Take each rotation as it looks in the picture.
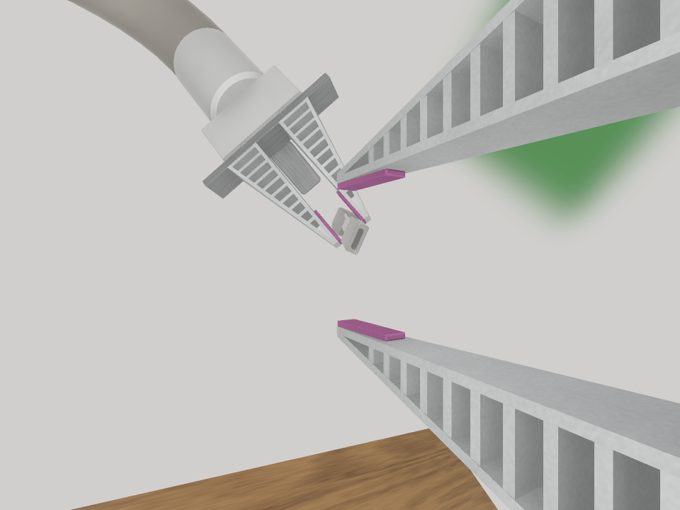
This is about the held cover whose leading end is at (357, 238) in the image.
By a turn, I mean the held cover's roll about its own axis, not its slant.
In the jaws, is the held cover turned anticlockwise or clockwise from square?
Anticlockwise
